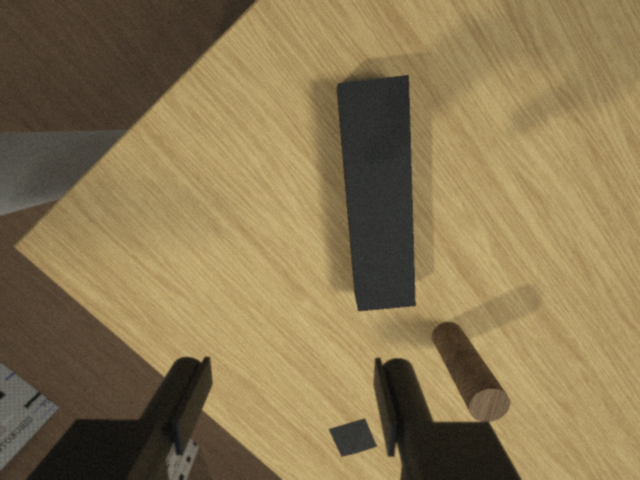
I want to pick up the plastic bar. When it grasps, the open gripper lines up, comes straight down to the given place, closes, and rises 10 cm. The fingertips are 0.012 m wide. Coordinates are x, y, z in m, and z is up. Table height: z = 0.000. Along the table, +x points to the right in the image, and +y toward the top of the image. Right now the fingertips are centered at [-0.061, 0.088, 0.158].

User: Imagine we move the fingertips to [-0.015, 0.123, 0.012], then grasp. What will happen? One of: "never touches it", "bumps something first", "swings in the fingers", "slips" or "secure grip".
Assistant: secure grip

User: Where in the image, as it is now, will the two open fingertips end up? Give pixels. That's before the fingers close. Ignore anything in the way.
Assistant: [328, 200] and [410, 200]
